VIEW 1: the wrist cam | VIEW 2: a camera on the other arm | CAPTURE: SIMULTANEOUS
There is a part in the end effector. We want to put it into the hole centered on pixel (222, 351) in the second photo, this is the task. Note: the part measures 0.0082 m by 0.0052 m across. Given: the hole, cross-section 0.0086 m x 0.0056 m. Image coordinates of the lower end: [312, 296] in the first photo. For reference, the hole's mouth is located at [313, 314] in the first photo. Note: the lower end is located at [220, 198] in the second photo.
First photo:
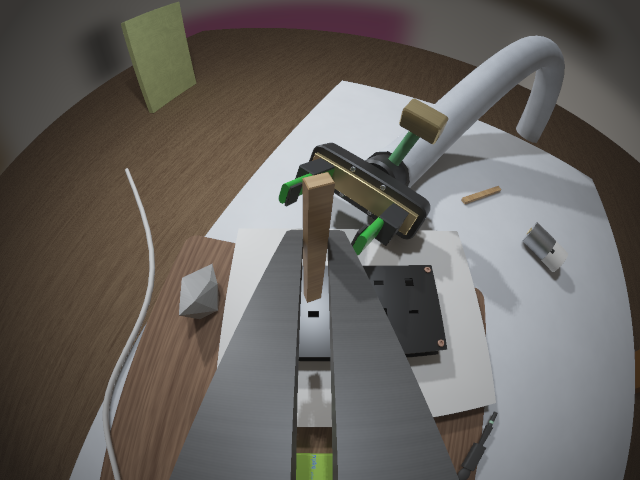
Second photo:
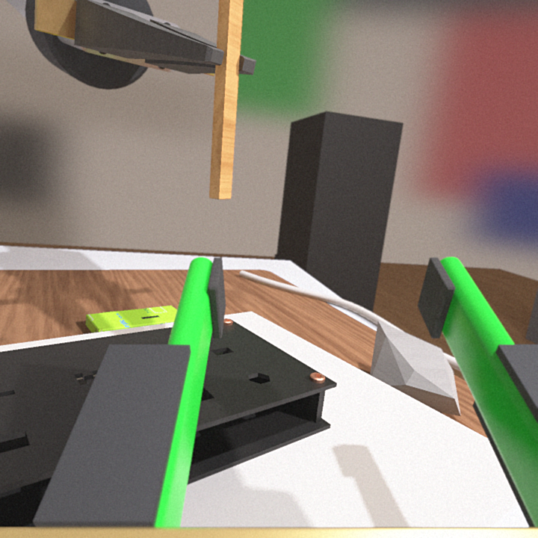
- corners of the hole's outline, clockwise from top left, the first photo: [308, 310], [319, 310], [319, 317], [307, 317]
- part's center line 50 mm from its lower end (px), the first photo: [315, 246]
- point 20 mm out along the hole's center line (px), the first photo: [313, 304]
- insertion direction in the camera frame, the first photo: [-0.02, 0.56, 0.83]
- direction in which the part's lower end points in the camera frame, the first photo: [-0.04, 0.56, 0.83]
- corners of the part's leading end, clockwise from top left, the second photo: [209, 198], [221, 197], [230, 199], [219, 199]
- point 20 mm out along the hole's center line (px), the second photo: [226, 306]
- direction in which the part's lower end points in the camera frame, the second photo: [-0.08, 0.97, 0.23]
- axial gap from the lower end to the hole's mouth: 63.6 mm
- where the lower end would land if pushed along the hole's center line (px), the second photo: [209, 340]
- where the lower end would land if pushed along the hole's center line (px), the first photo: [312, 329]
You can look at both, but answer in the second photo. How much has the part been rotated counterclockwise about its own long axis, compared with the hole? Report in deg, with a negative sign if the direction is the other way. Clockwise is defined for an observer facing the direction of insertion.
22
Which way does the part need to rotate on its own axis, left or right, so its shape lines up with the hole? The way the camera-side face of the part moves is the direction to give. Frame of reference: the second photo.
left
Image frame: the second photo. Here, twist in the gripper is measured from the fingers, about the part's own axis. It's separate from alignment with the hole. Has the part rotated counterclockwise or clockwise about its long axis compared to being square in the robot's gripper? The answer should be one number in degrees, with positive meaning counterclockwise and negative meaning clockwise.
22
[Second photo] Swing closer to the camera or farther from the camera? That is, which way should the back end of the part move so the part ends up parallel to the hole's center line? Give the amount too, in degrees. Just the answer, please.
farther, 1°
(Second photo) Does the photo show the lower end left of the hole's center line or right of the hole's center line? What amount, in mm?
left, 6.2 mm
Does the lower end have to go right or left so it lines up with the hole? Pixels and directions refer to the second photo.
right
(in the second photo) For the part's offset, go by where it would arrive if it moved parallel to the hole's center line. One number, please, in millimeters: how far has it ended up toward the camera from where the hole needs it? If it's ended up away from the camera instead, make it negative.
-10.5 mm
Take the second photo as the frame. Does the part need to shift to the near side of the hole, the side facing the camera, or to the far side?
near
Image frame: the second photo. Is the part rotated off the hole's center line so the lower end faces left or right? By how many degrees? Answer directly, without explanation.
right, 1°
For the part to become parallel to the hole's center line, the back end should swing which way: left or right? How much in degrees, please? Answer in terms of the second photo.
right, 1°
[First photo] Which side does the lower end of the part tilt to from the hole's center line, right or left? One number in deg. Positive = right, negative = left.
-1
